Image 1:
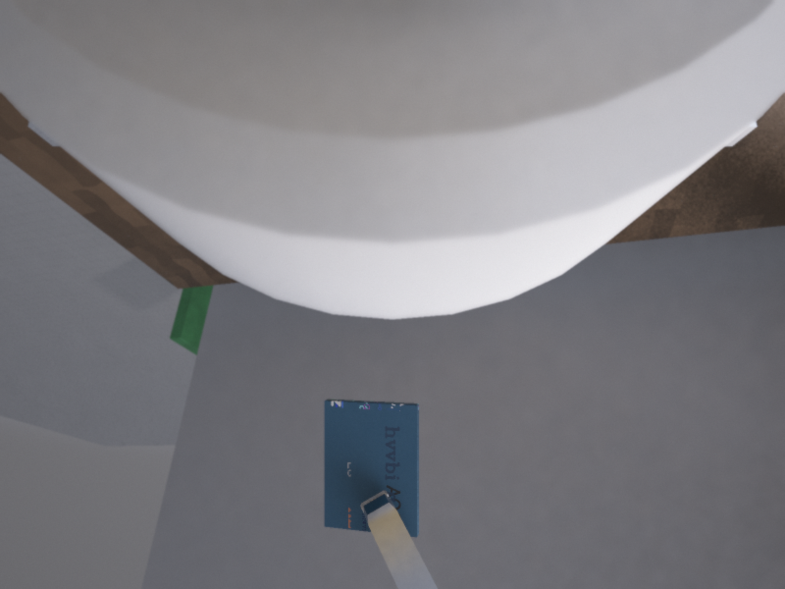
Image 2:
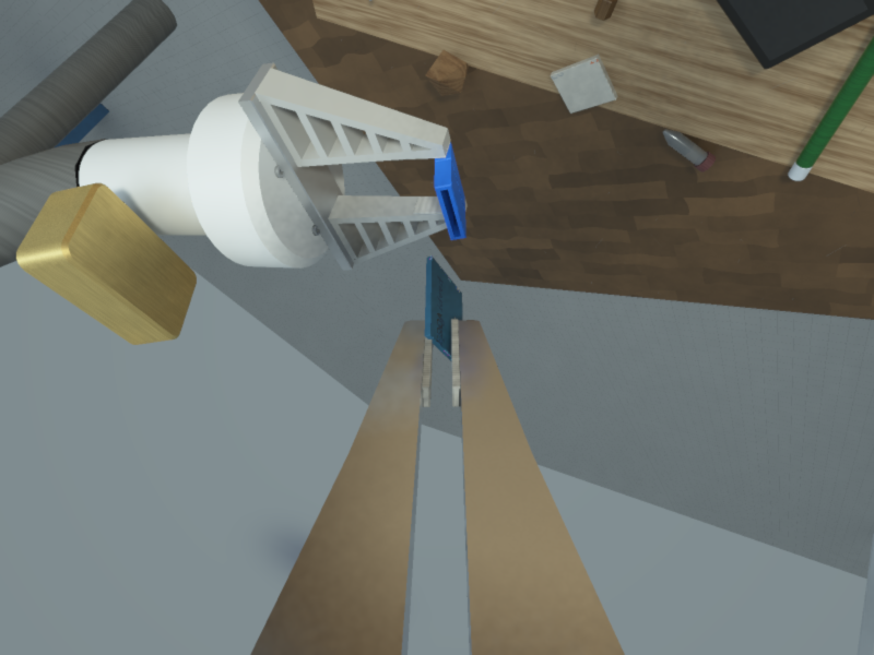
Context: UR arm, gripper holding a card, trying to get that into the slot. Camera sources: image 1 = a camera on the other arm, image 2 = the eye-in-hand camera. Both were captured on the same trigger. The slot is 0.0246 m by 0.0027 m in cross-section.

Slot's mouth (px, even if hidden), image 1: (392, 303)
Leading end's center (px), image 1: (370, 401)
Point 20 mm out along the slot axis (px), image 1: (392, 381)
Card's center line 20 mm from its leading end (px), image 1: (370, 482)
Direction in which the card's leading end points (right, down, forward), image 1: [0.00, -1.00, 0.01]
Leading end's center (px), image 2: (445, 275)
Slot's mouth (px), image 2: (451, 214)
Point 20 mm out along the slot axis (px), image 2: (451, 255)
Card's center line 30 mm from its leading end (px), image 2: (445, 347)
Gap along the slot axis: 24.4 mm
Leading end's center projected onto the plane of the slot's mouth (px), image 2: (445, 226)
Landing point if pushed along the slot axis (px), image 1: (371, 304)

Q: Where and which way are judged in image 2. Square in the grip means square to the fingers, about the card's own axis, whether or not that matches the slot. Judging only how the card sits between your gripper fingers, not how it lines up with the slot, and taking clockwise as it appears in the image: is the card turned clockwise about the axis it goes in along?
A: No

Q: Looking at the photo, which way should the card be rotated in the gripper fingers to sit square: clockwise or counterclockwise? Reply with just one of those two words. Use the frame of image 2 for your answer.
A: clockwise

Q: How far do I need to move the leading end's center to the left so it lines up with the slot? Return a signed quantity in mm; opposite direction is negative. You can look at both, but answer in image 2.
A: -2.4

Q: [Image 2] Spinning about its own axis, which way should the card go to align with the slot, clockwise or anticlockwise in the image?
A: It should go clockwise.

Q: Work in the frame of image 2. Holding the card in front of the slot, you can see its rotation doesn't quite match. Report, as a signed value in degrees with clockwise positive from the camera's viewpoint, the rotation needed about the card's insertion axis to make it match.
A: +14 degrees

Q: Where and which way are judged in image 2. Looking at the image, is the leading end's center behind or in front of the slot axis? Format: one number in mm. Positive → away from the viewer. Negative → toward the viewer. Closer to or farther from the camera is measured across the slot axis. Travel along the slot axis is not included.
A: 6.0

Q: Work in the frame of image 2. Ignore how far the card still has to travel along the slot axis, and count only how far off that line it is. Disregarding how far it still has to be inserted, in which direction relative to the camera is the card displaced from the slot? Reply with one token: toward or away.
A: away
